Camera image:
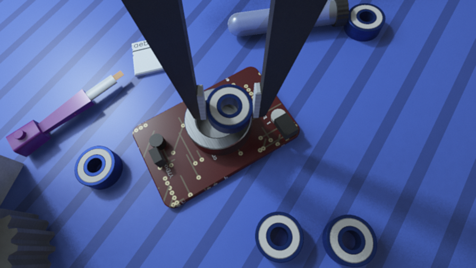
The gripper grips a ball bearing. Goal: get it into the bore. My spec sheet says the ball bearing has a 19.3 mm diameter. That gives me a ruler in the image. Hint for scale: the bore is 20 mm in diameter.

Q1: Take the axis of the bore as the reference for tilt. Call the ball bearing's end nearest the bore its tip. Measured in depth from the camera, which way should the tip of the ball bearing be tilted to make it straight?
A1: Toward the camera
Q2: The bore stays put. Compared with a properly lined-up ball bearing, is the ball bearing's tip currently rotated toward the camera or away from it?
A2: The tip is rotated 10° away from the camera.
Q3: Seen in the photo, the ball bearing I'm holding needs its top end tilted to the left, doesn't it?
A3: Yes
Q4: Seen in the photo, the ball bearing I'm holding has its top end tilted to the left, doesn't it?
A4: No
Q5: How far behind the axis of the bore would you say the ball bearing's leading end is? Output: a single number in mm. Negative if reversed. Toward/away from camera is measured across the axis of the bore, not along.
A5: -2.7
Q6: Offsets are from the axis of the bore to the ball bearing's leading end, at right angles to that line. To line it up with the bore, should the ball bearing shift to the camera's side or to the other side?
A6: the other side
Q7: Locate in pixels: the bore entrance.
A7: (217, 116)
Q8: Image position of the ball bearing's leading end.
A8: (229, 112)
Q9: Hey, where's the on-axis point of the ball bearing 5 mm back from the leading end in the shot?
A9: (229, 108)
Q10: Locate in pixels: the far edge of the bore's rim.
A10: (212, 98)
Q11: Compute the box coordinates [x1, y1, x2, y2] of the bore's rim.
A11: [196, 97, 239, 137]
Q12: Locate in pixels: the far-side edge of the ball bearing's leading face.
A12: (223, 92)
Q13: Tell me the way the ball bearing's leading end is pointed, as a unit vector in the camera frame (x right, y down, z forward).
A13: [-0.05, 0.25, 0.97]
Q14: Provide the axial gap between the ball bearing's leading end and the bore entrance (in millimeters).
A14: 6.5 mm
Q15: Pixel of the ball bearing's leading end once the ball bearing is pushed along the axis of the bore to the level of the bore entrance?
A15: (230, 118)
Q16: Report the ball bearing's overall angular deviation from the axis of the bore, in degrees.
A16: 11°
